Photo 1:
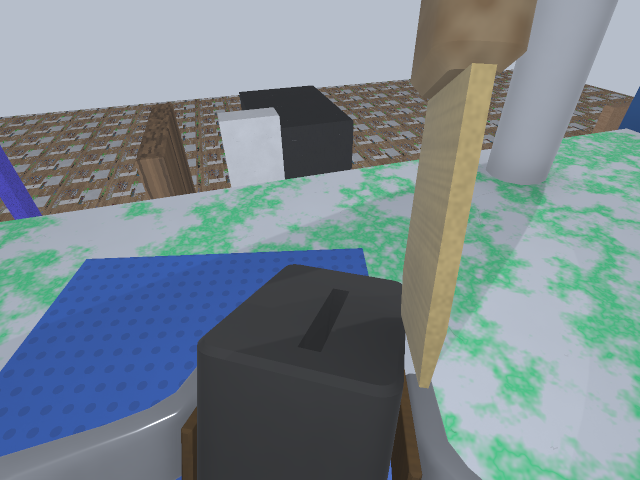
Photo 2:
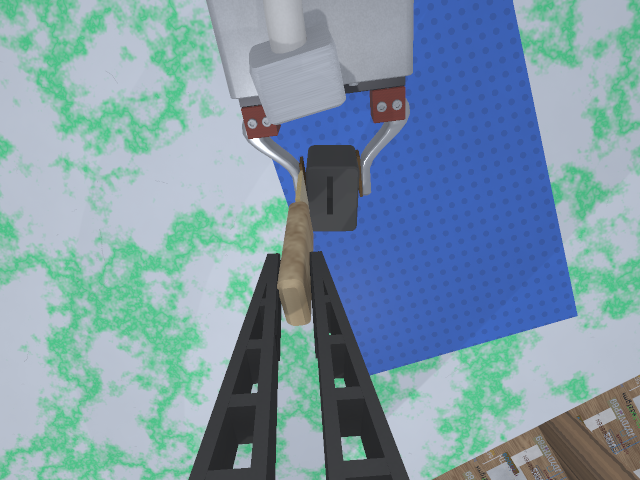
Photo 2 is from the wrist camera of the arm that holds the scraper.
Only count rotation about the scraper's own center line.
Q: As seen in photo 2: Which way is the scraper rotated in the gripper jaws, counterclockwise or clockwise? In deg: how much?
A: 8° counterclockwise

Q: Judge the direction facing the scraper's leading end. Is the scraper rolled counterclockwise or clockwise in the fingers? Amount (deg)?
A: 8° clockwise

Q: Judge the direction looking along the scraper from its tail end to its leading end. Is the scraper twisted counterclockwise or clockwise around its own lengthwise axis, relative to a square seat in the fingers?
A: Counterclockwise

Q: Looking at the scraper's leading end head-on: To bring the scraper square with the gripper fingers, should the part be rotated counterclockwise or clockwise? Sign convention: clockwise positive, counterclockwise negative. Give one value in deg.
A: -8
